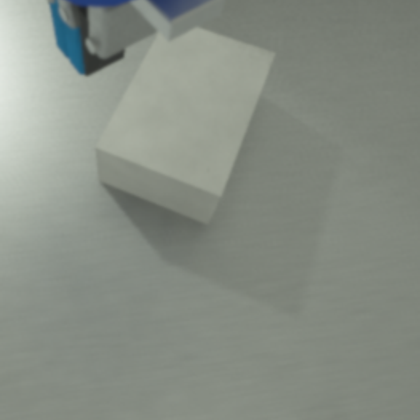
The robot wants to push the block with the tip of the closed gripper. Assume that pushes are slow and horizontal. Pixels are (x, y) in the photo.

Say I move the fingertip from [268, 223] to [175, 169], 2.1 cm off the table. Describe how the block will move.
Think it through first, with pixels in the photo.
In the photo, it goes mostly left.
The center of mass is at [186, 117]. Projected to the push's height, it's at [187, 112].
The push's line passes below the center of mass.
Pushing left, below the center of mass, turns it clockwise.
Answer: It slides, and turns clockwise by about 35° (seen from above).
